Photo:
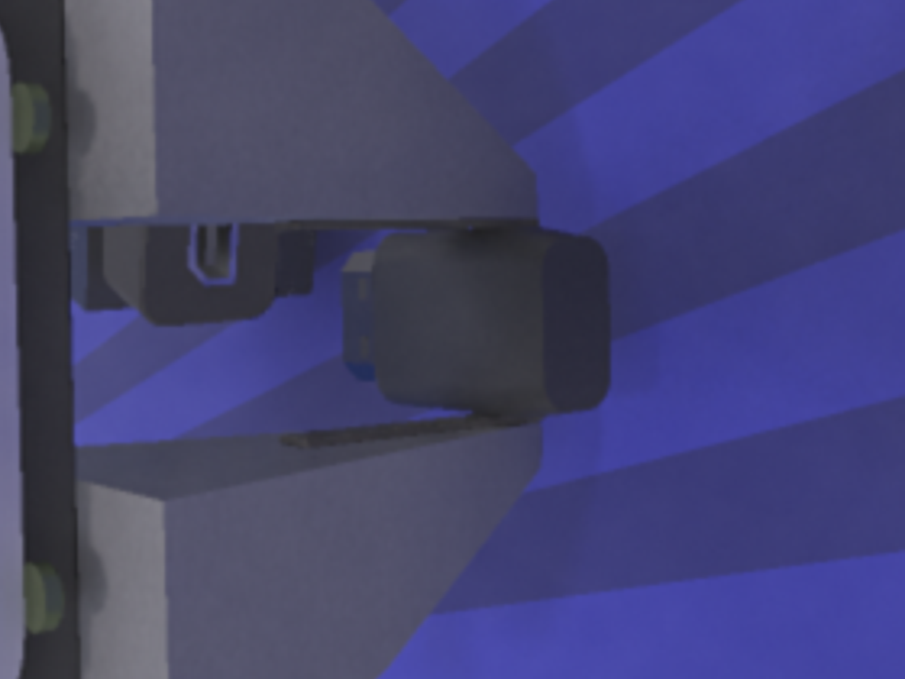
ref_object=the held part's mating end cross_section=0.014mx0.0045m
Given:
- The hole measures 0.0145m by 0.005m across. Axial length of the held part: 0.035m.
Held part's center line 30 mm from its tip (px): (542, 322)
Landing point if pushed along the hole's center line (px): (214, 217)
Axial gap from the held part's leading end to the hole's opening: 42.2 mm
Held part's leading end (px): (357, 315)
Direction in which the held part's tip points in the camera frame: [-0.62, 0.00, 0.78]
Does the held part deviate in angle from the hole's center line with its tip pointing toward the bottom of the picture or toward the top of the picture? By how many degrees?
Down, 14.9 degrees
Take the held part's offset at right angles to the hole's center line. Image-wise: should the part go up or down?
Down
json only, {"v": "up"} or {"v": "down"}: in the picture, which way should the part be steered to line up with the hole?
{"v": "down"}
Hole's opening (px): (214, 226)
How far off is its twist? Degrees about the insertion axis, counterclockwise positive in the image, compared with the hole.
-3.4
